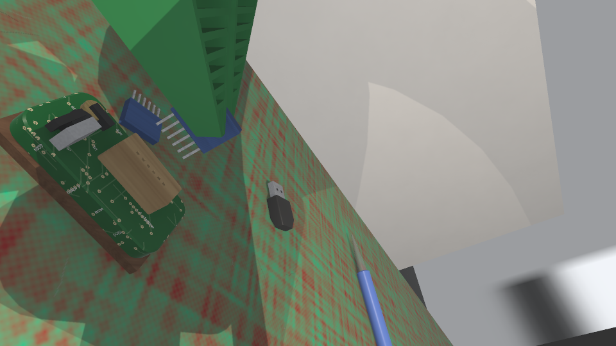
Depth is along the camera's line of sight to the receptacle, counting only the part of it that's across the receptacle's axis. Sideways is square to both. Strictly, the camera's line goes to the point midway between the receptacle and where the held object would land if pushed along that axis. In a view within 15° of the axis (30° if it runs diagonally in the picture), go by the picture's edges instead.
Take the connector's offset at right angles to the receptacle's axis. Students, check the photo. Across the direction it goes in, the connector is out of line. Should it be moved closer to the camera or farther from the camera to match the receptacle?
Farther
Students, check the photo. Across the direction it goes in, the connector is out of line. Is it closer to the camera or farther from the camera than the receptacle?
Closer
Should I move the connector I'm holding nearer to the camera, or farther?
I should move it farther.
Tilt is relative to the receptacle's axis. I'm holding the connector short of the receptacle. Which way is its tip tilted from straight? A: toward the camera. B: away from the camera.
A
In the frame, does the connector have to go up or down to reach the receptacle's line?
It has to go down in the frame.
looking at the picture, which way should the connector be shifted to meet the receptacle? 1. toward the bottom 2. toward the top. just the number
1
